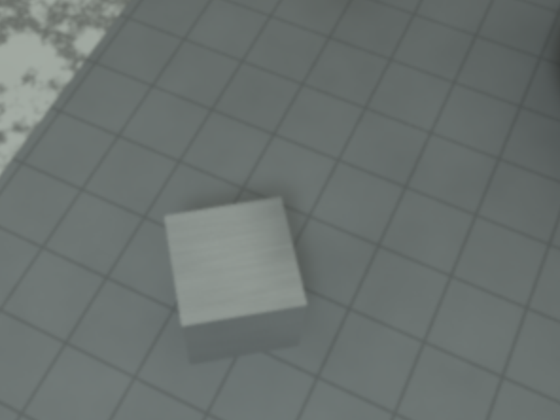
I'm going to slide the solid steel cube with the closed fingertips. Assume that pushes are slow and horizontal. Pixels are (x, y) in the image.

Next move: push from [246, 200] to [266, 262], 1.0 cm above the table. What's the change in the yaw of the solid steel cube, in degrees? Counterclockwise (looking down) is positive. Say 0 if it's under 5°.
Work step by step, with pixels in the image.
In the image, it goes mostly down.
The center of mass is at [234, 283]. Projected to the push's height, it's at [234, 297].
The push's line passes right of the center of mass.
Pushing down, right of the center of mass, turns it clockwise.
Answer: -17
